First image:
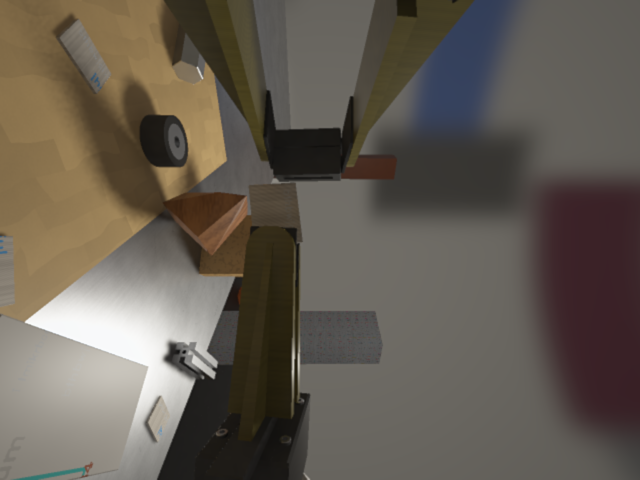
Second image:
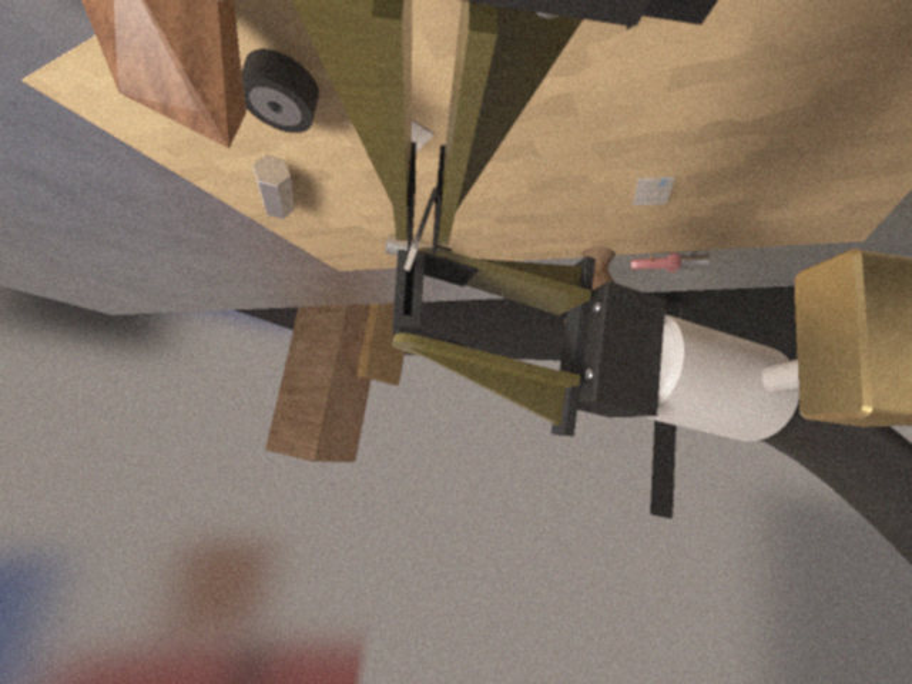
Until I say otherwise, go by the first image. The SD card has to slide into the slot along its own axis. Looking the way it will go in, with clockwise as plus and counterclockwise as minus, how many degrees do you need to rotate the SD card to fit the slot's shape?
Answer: -15°
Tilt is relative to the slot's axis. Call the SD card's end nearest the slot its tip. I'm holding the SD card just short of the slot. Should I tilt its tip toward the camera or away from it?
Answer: Toward the camera.
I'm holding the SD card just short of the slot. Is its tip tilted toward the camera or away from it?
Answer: Away from the camera.
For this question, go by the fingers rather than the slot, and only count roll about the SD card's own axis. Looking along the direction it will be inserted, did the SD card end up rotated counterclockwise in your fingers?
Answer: No
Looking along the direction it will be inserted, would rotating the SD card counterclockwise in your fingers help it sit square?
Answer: Yes
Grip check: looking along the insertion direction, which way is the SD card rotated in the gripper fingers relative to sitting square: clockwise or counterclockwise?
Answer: Clockwise
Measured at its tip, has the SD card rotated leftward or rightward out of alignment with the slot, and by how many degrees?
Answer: Leftward, 7°
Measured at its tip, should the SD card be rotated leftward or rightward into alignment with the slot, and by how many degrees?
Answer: Rightward, 7°
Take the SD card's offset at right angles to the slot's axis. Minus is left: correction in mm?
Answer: 18 mm
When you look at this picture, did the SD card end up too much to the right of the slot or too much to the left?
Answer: left
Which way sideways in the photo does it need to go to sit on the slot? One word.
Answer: right
